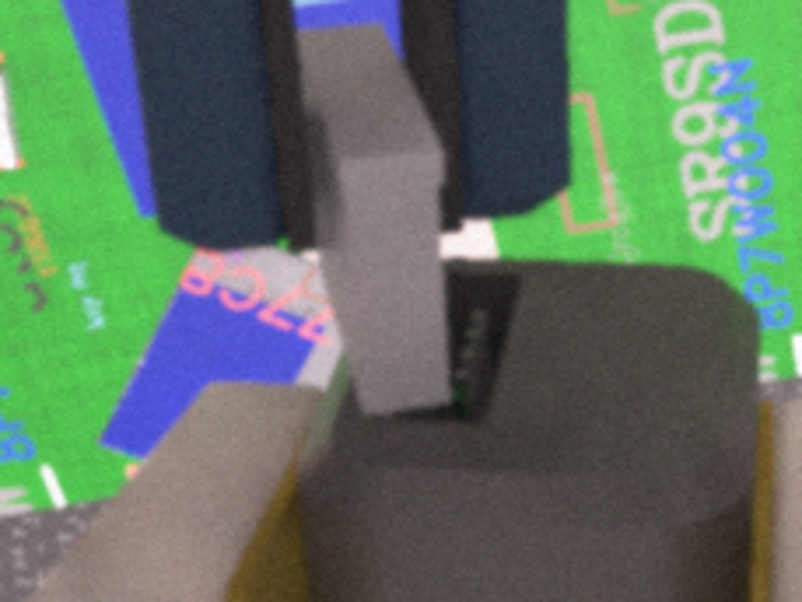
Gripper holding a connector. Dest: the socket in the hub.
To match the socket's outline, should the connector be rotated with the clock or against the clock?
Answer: with
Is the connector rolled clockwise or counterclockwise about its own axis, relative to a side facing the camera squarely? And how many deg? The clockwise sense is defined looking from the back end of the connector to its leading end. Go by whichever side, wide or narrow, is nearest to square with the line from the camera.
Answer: Counterclockwise, 7°
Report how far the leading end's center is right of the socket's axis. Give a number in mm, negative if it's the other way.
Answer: -5.0
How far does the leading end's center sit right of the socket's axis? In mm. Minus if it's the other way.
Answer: -5.0
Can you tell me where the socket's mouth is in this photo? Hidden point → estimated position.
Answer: (464, 342)
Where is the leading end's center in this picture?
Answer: (381, 337)
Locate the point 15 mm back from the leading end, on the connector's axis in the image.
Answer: (364, 116)
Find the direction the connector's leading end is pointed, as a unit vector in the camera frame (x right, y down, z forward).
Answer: [-0.05, 0.87, 0.49]
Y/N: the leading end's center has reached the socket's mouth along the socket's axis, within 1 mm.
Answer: Yes
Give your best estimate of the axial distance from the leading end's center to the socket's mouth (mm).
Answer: 0.2 mm
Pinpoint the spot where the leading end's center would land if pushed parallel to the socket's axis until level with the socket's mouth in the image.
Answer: (381, 339)
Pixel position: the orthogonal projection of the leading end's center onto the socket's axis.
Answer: (464, 340)
